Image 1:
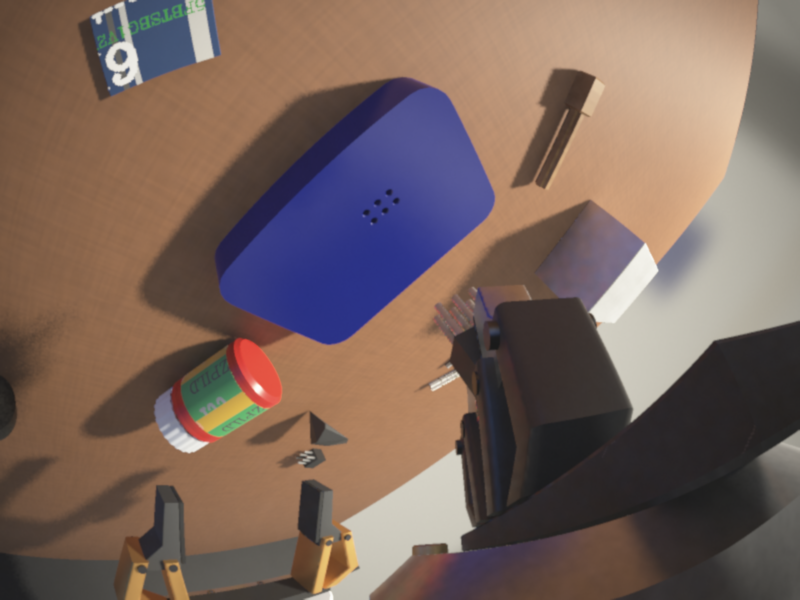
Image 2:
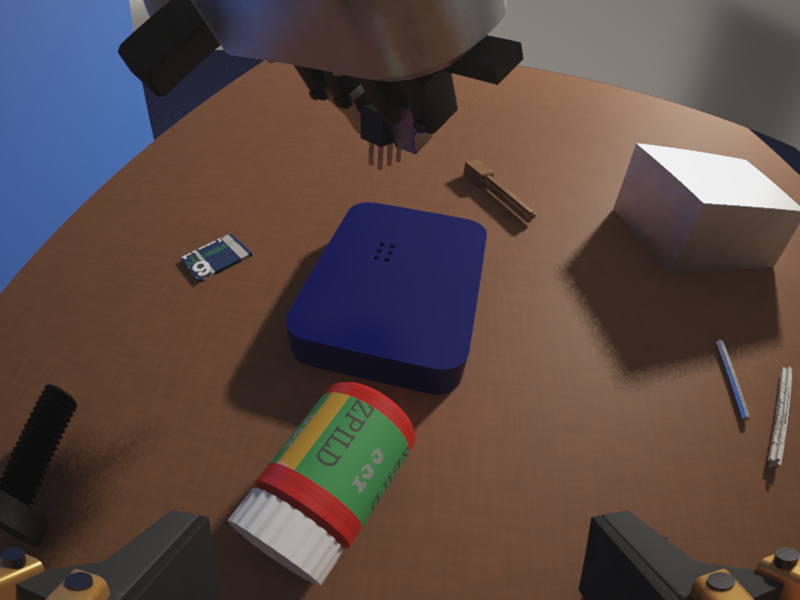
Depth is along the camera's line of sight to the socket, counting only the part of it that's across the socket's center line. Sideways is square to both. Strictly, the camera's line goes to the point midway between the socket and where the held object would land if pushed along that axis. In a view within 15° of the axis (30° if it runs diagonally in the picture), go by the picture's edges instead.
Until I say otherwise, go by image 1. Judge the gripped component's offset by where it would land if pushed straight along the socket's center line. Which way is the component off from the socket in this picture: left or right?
left
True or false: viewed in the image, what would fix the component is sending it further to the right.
True
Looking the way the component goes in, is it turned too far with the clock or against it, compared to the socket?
With it
